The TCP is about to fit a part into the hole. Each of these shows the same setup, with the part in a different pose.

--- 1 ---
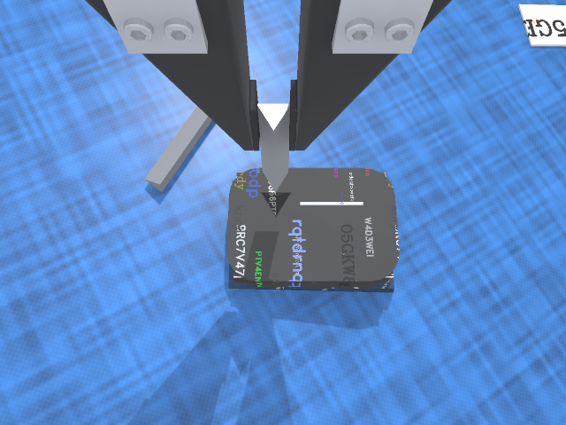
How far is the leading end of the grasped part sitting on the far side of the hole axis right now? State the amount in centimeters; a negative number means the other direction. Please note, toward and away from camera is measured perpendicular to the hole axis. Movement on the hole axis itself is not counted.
0.0
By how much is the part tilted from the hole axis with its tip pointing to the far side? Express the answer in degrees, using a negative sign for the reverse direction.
0
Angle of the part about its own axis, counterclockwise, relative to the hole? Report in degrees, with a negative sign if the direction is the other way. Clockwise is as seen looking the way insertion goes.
0
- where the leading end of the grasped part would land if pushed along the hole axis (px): (276, 200)

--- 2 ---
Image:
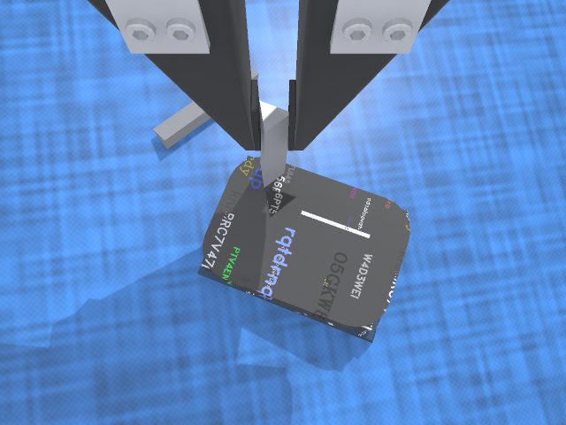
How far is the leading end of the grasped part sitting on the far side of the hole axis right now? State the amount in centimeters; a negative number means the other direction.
1.1
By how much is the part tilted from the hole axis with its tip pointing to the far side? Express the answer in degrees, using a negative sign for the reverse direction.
1
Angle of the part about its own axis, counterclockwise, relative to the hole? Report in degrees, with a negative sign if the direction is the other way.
-1
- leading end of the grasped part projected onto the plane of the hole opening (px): (269, 177)

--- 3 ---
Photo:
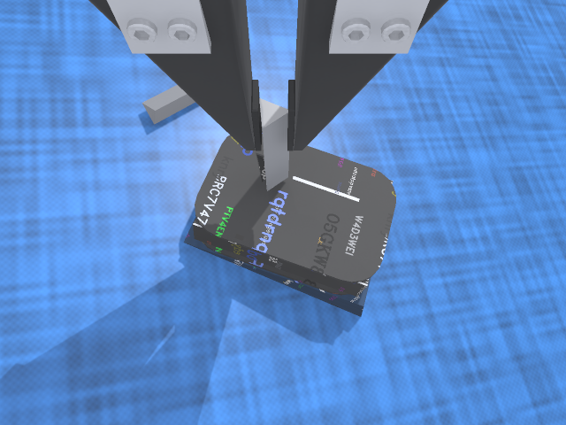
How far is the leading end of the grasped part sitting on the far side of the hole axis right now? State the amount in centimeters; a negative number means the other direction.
-0.7
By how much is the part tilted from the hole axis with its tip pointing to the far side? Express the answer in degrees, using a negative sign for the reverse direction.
10
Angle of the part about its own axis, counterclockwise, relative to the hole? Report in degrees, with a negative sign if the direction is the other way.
-6
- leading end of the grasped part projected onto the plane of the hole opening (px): (272, 180)
